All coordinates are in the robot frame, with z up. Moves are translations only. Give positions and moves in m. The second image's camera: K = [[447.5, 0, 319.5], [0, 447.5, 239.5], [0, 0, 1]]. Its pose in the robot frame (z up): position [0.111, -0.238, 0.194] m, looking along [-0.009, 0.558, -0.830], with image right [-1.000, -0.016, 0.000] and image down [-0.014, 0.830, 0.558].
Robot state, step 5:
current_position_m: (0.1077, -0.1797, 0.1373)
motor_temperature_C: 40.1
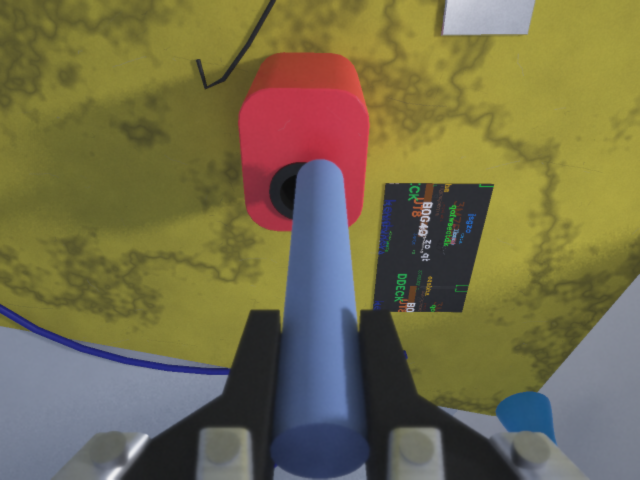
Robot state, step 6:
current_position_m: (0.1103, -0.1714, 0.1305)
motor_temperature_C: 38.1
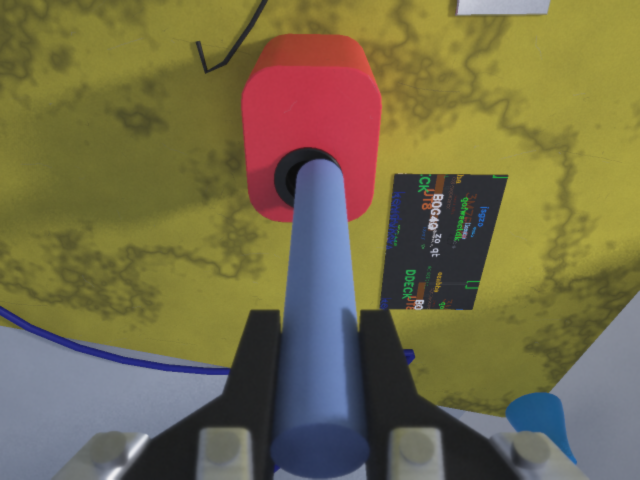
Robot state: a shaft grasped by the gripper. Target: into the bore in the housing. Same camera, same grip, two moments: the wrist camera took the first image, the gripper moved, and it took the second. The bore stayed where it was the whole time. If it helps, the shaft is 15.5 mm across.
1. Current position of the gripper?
(0.1103, -0.1714, 0.1305)

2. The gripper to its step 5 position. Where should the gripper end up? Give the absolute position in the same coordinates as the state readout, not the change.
(0.1077, -0.1797, 0.1373)
